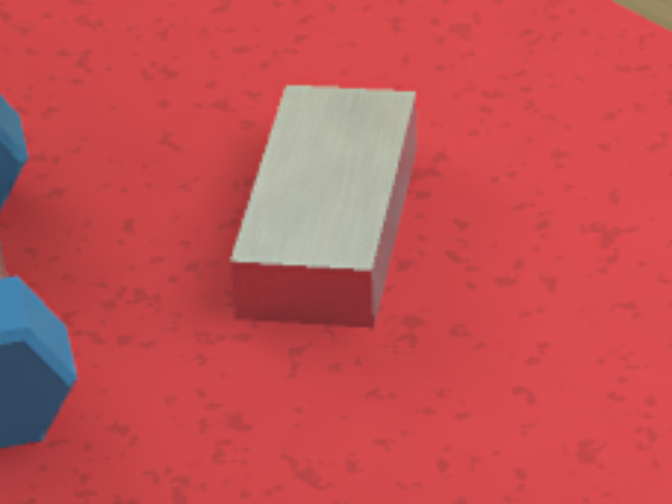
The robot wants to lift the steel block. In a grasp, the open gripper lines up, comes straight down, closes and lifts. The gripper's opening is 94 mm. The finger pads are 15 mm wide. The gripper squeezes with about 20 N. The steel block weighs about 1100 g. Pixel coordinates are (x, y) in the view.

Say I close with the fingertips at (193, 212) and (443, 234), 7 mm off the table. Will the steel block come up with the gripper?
Yes.
